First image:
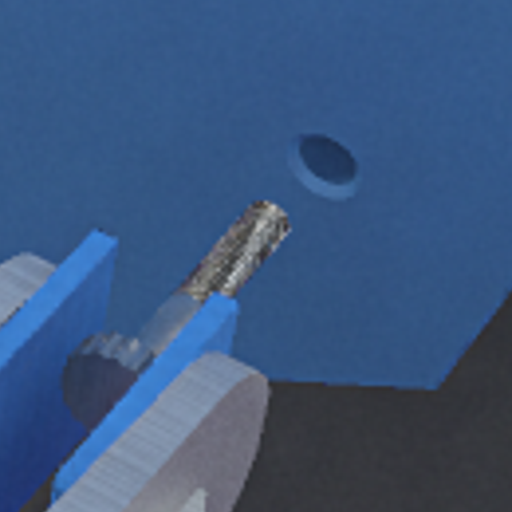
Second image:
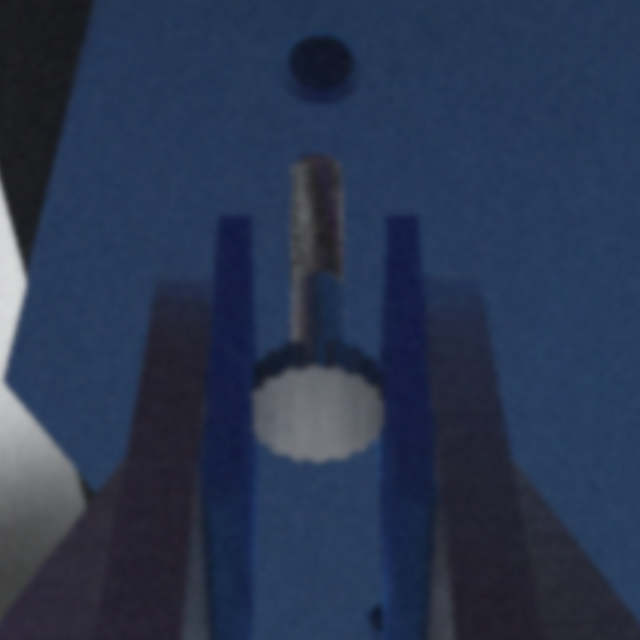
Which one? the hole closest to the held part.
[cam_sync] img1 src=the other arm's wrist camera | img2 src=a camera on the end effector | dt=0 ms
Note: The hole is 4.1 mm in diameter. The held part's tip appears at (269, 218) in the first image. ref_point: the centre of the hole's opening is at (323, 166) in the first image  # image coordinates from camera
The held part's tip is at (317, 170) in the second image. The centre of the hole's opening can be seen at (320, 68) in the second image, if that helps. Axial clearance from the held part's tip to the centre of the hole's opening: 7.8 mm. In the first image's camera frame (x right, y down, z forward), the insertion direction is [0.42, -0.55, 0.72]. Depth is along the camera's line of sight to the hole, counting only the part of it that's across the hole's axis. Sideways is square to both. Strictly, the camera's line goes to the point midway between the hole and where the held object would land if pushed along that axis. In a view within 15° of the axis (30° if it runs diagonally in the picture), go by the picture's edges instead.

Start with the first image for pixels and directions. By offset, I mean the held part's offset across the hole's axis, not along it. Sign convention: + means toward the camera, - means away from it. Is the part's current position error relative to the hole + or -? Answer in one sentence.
The error is +.

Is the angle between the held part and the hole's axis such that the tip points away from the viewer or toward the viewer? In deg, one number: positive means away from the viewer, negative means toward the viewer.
+3

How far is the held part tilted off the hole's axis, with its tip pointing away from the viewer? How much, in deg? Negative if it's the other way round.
+3

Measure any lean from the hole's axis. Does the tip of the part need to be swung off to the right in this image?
No.
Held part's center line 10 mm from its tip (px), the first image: (189, 311)
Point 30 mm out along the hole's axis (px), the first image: (100, 486)
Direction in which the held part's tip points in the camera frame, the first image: [0.46, -0.47, 0.75]
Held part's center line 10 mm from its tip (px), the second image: (317, 289)
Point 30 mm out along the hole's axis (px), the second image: (283, 405)
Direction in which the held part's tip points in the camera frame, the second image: [0.00, -0.63, 0.77]
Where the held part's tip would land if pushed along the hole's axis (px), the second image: (324, 97)
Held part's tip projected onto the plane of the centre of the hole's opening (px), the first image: (323, 141)
